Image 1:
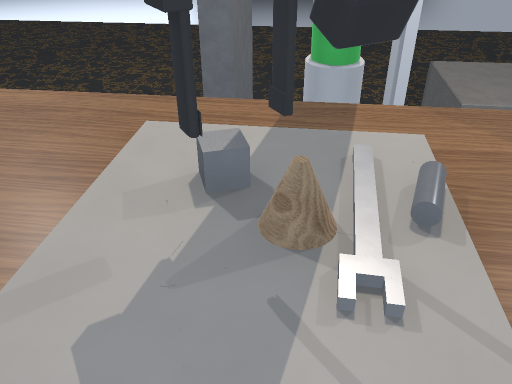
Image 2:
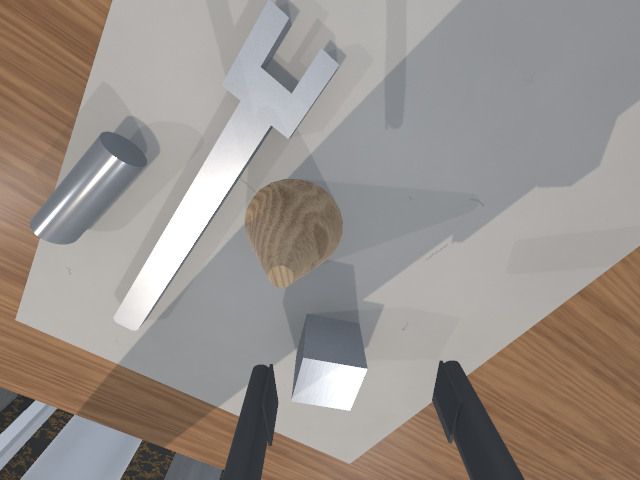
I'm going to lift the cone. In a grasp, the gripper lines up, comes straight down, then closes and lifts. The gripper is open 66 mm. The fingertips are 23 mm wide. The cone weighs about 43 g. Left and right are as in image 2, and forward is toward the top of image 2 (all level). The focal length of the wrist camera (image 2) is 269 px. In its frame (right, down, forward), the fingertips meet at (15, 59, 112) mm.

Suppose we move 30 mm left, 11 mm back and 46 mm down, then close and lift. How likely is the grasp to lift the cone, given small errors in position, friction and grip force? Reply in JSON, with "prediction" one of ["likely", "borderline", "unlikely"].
{"prediction": "unlikely"}
